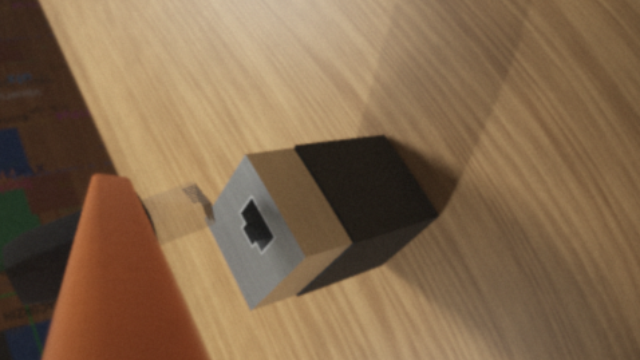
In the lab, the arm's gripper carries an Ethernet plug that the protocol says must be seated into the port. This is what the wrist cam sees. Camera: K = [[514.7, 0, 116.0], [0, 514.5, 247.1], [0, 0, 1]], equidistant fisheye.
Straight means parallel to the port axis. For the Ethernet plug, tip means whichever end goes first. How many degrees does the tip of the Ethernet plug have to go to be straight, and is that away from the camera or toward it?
19°, away from the camera
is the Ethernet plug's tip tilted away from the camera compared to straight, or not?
no
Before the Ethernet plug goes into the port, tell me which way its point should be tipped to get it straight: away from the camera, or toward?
Away
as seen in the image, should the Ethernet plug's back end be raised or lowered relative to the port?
it should be raised.
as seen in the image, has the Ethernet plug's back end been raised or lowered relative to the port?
it's been lowered.
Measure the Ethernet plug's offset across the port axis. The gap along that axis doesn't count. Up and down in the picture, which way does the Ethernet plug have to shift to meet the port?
Down
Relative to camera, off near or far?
Far
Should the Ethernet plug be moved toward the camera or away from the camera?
toward the camera
